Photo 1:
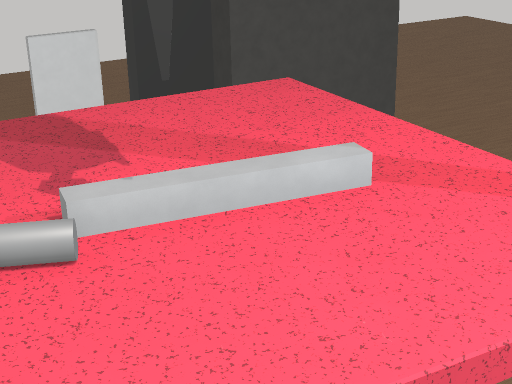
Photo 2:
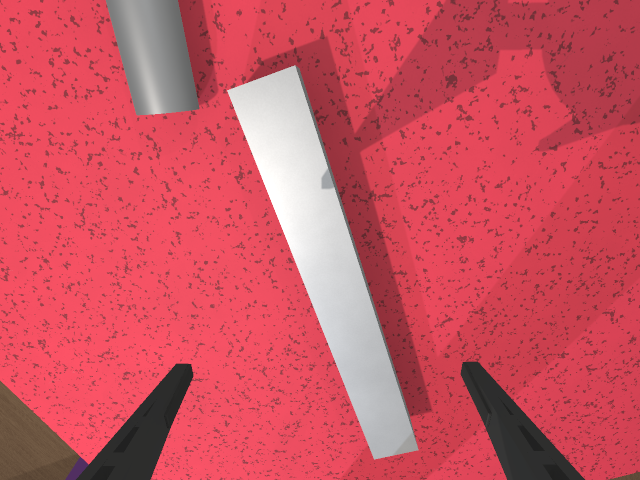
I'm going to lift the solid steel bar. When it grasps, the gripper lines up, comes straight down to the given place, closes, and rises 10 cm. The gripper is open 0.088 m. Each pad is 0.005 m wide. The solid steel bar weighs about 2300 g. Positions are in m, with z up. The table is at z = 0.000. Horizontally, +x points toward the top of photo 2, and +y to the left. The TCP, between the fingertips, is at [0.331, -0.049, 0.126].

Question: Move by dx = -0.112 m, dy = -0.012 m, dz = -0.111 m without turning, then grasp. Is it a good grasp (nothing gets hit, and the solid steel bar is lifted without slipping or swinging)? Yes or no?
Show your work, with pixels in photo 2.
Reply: Open fingertips: [281, 376] and [400, 376]
Their height above the table: 0.015 m
Way in: clear.
The fingers overlap it by 0.017 m from their tips.
Width at the pads: 0.036 m
Once gripped, the pads press on it about 10° from head-on.
Weight: about 2300 g
Center of mass: [342, 296], 0.073 m horizontally from the middle of where it's gripped
That's more twist than the pads can resist.
Answer: No

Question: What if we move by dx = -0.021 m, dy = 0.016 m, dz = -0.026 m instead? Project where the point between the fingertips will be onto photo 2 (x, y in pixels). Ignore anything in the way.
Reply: [287, 361]
